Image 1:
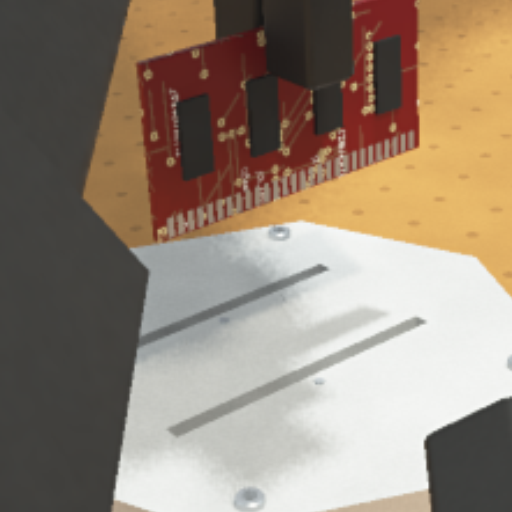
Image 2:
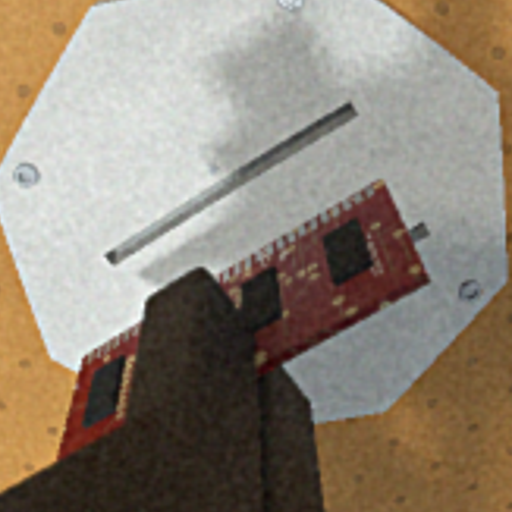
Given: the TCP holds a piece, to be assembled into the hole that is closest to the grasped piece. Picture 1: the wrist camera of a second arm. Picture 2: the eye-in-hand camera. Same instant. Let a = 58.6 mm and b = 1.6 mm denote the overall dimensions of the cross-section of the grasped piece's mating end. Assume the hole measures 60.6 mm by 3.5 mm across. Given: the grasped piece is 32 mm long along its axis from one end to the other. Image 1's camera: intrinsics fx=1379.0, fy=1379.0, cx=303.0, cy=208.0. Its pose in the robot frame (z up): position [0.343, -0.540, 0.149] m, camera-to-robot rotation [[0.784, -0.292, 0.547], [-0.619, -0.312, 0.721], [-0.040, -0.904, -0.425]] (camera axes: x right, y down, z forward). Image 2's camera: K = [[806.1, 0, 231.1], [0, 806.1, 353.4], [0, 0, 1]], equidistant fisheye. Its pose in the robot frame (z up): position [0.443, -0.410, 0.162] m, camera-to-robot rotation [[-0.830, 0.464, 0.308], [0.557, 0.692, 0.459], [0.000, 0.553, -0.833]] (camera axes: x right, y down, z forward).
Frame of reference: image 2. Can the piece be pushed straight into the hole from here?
Yes. It's lined up and straight, so slide it straight in.
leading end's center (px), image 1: [294, 191]
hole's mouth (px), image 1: [304, 372]
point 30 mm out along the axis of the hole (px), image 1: [297, 230]
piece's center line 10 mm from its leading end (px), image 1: [292, 139]
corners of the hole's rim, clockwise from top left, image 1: [165, 429], [416, 315], [428, 322], [176, 437]
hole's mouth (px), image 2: [225, 186]
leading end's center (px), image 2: [225, 274]
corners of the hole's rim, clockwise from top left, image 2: [103, 254], [350, 101], [359, 115], [113, 267]
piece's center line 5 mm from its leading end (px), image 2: [225, 289]
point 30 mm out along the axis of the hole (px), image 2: [224, 251]
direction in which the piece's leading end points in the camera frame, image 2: [0.00, -0.55, 0.83]
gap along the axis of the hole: 37.7 mm
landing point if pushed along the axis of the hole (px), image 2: [227, 187]
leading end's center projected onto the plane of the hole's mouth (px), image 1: [303, 371]

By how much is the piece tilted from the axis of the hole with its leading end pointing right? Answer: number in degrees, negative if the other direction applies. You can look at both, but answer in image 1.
0
